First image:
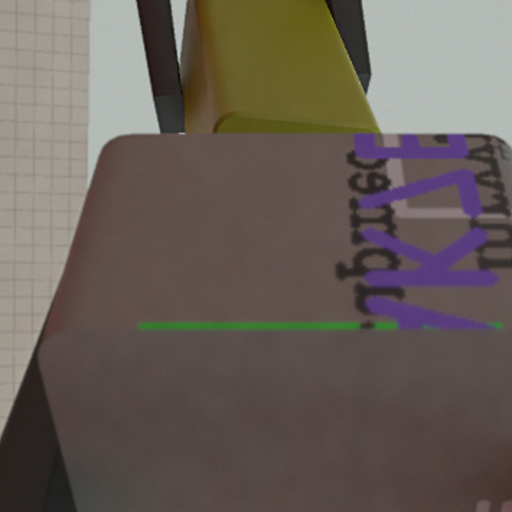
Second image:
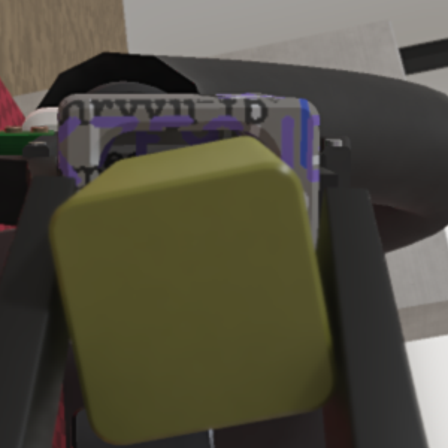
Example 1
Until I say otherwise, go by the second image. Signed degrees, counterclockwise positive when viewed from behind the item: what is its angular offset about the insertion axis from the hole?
+11
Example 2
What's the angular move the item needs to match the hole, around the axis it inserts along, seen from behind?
11 degrees clockwise
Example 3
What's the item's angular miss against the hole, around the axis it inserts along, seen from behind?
11 degrees counterclockwise
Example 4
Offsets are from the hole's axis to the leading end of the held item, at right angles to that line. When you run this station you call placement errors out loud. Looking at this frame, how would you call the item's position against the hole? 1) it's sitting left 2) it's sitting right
1
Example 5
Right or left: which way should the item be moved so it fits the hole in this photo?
right
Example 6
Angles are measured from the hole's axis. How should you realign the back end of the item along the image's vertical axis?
Tilt it down
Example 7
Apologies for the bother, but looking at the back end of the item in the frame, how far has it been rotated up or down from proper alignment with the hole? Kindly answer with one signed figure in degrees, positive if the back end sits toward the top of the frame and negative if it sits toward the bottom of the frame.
+2°
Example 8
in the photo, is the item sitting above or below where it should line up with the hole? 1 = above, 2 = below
1
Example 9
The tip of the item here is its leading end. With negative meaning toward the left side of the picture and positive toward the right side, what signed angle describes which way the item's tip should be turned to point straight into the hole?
-9°
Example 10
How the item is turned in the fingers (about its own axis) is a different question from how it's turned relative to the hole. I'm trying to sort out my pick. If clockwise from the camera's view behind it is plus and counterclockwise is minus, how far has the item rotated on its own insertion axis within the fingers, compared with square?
-13°
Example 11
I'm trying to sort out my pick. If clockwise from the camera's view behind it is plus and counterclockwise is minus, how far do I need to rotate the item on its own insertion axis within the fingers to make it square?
13°
